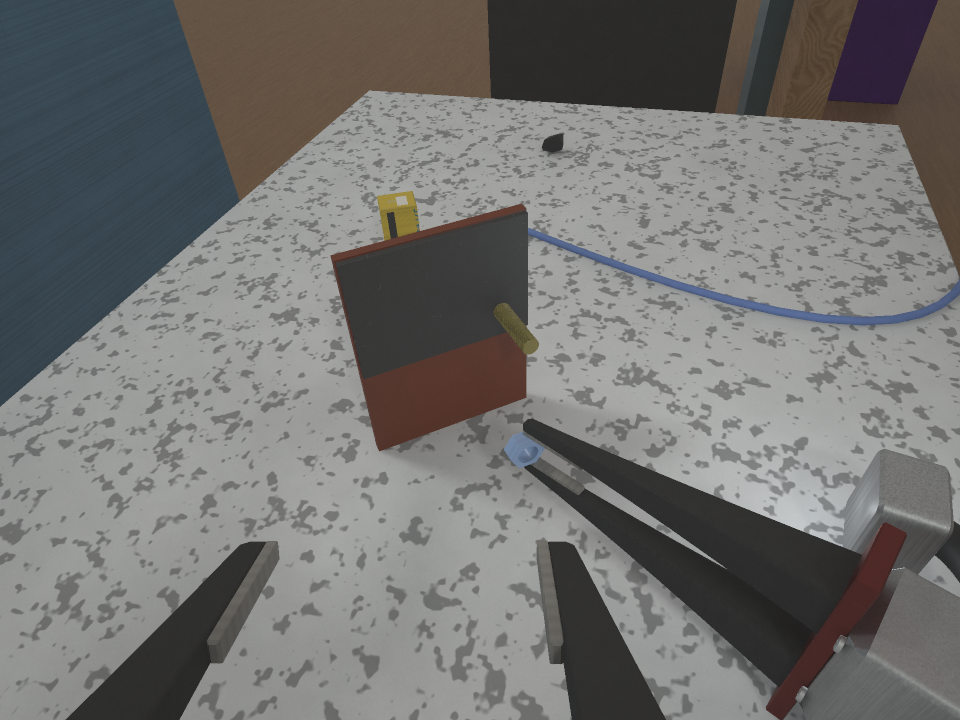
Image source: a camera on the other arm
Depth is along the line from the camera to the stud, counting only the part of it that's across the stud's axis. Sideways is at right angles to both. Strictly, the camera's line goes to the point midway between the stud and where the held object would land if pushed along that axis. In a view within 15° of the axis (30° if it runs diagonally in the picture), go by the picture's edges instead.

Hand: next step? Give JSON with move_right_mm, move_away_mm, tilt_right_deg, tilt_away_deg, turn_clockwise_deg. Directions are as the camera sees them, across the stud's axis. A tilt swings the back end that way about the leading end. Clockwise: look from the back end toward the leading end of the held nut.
{"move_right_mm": 26.1, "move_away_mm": -10.4, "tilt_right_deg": 0, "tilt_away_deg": 0, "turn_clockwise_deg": 0}
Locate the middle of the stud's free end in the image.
(531, 347)
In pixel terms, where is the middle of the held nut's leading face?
(520, 442)
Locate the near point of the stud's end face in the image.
(527, 342)
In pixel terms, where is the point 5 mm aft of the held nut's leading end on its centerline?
(526, 451)
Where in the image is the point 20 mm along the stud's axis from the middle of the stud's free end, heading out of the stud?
(554, 377)
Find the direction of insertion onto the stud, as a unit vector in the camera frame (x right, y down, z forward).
[-0.41, -0.60, 0.69]
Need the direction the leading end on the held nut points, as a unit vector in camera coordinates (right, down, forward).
[-0.41, -0.60, 0.69]
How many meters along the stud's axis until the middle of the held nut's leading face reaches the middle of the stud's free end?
0.0282 m
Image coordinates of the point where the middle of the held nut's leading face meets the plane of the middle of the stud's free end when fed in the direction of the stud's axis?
(490, 397)
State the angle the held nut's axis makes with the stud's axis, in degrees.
0 deg
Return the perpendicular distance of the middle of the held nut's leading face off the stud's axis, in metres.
0.0281 m
